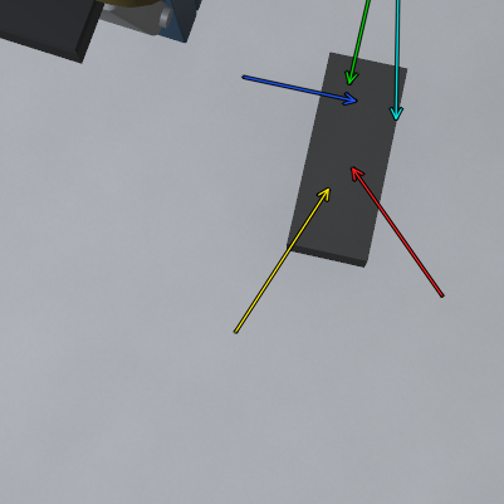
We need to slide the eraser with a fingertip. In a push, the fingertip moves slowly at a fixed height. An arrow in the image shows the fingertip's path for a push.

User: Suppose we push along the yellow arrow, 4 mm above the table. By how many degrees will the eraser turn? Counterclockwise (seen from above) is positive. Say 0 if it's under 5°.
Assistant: 0
